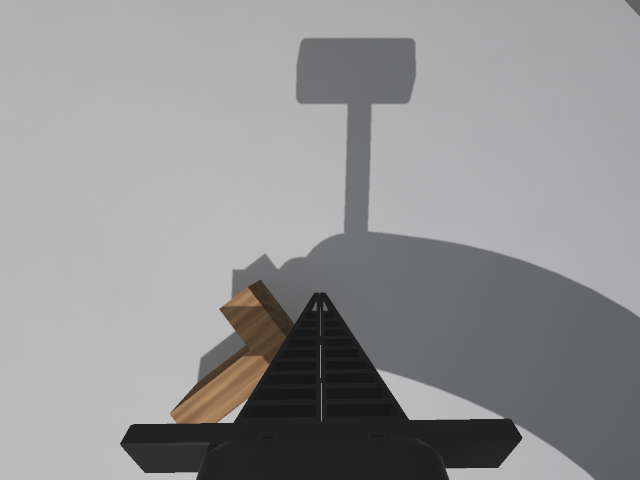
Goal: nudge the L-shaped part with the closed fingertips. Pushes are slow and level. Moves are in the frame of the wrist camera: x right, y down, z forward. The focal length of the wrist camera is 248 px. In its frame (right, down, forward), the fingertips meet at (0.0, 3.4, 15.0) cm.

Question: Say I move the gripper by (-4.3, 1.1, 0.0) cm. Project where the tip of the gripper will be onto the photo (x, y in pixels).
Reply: (249, 314)

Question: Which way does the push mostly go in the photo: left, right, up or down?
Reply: left

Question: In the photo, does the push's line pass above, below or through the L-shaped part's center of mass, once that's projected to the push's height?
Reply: Above it

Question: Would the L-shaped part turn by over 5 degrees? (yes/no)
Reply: yes
